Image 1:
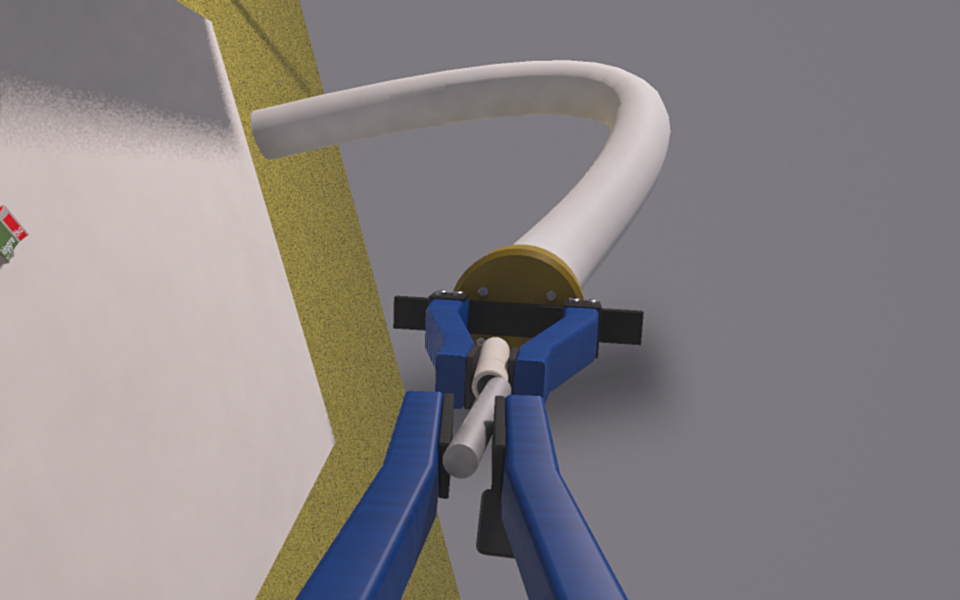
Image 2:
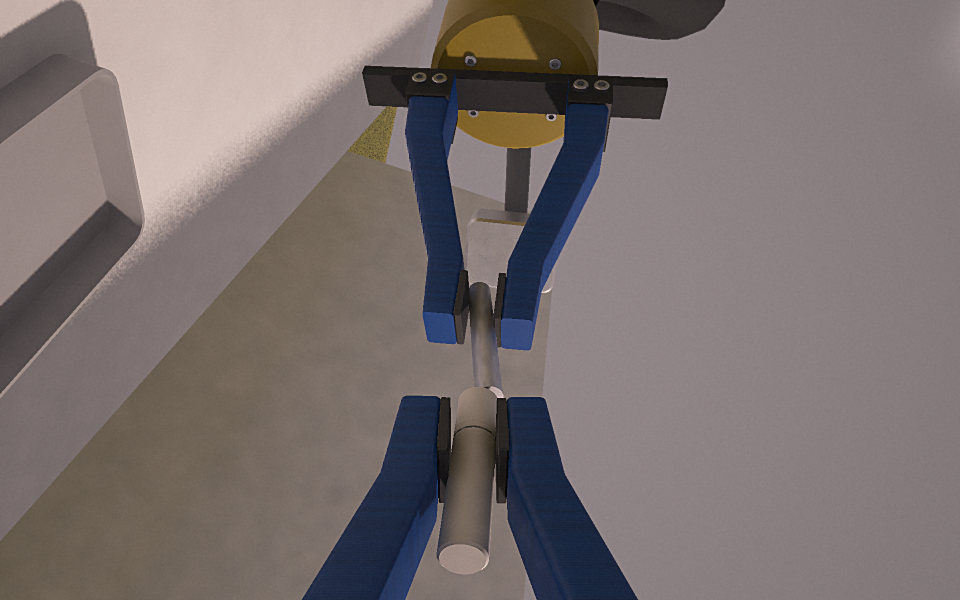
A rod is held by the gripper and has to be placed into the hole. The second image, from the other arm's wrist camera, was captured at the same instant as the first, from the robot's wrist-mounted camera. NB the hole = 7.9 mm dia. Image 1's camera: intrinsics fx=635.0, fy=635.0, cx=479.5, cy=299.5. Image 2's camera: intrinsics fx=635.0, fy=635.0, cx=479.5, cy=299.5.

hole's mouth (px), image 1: (489, 387)
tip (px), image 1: (498, 389)
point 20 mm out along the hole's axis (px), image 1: (486, 408)
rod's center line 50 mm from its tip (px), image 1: (465, 452)
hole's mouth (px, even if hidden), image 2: (478, 401)
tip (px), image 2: (489, 397)
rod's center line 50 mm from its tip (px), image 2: (479, 299)
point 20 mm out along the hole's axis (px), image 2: (483, 356)
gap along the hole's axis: 1.6 mm
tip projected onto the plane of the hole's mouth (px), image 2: (488, 401)
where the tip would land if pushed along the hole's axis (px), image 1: (498, 388)

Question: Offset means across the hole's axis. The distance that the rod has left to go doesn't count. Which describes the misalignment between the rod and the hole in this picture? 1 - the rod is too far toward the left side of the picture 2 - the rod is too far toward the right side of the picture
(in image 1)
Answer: 2

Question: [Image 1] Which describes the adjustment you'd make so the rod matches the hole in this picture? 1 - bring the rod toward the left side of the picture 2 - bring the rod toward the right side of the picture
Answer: 1

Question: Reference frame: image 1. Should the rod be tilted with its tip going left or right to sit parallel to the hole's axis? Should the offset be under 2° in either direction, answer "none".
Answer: left

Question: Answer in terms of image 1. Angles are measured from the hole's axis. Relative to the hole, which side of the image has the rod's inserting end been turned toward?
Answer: Right

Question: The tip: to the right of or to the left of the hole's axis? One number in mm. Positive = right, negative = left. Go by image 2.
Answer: 2.7

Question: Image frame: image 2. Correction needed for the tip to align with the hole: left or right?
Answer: left

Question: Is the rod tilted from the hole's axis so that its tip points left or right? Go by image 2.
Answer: right

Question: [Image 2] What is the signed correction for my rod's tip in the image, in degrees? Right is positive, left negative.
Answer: -7°

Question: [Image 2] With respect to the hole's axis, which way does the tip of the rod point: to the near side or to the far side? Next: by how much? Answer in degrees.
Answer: near side, 1°
